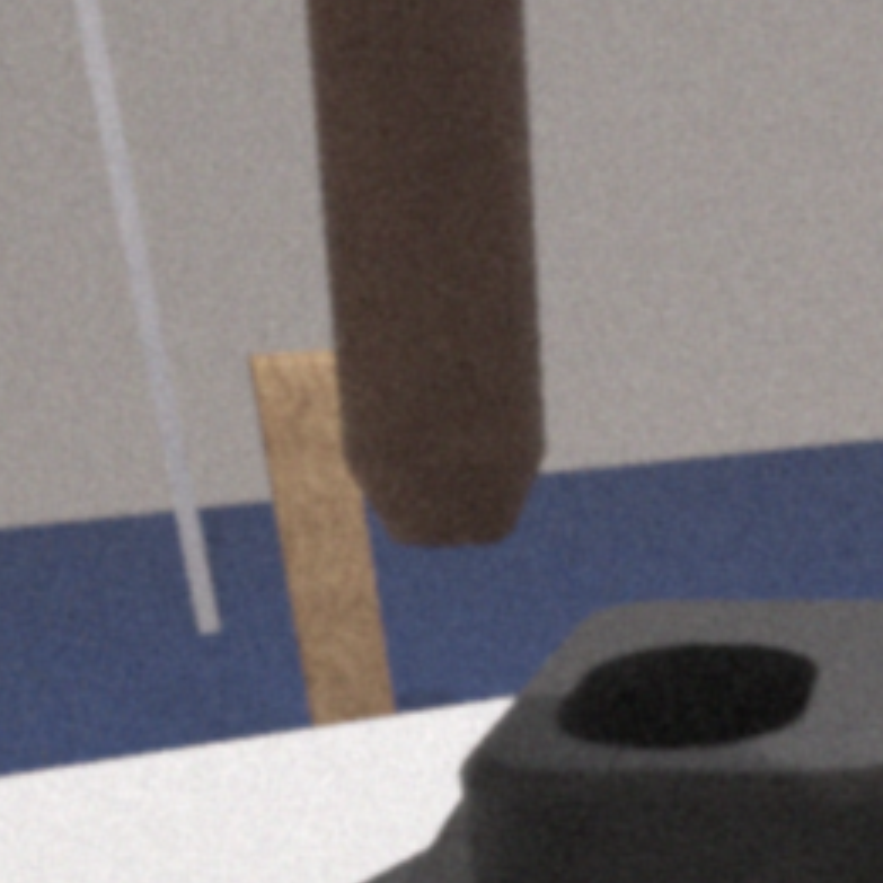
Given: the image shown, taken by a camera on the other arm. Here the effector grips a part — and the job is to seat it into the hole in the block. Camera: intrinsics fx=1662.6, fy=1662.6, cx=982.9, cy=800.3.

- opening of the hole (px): [692, 691]
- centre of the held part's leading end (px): [455, 537]
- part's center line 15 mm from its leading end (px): [434, 221]
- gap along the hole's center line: 8 mm
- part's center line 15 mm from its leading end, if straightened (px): [418, 220]
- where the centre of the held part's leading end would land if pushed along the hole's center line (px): [473, 695]
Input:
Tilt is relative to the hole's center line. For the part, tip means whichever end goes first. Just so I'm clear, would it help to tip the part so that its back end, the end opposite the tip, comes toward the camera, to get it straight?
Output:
Yes
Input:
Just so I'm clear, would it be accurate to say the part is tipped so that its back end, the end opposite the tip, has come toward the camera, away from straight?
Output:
No
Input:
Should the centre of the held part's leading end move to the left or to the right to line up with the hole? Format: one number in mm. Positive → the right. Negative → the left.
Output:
11
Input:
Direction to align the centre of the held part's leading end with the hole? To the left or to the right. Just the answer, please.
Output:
right
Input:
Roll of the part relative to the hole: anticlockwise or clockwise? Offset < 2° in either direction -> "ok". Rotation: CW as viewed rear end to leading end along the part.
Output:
anticlockwise
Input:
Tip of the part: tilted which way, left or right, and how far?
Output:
2° to the left
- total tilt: 6°
